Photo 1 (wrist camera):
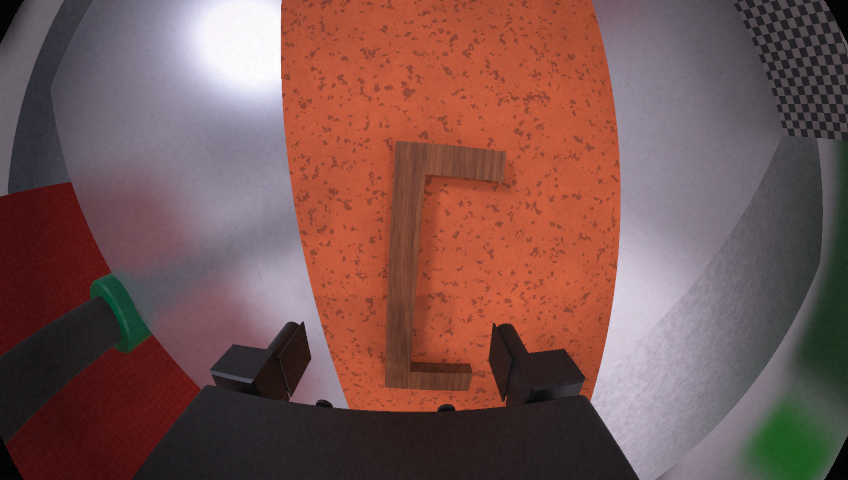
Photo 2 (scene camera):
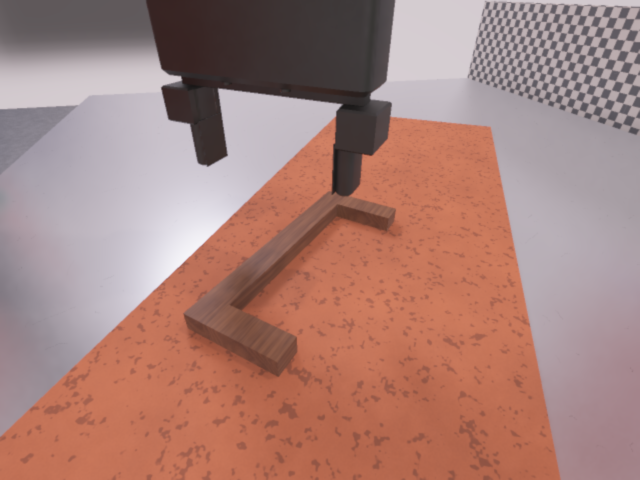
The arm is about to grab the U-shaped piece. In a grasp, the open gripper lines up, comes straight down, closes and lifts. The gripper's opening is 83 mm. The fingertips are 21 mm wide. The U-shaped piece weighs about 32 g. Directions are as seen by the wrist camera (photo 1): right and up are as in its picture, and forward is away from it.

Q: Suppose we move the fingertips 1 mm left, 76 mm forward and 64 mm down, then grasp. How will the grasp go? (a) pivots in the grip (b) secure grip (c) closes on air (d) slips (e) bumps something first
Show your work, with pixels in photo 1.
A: Open fingertips: (351, 384) and (461, 385)
Their height above the table: 7 mm
Way in: a finger hits the U-shaped piece at (462, 390).
Answer: e

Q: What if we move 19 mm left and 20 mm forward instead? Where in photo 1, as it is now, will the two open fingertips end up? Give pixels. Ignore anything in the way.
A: (290, 325) and (446, 330)

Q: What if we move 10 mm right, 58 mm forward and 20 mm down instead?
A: (357, 341) and (484, 340)

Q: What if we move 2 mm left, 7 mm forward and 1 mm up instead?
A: (309, 332) and (483, 334)

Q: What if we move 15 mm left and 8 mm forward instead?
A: (285, 332) and (454, 338)

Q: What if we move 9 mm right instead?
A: (325, 342) and (509, 341)

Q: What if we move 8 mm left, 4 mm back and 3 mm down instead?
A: (288, 348) and (473, 353)

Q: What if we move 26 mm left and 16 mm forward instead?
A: (275, 326) and (432, 332)

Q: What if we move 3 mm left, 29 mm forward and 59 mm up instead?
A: (319, 216) and (474, 214)
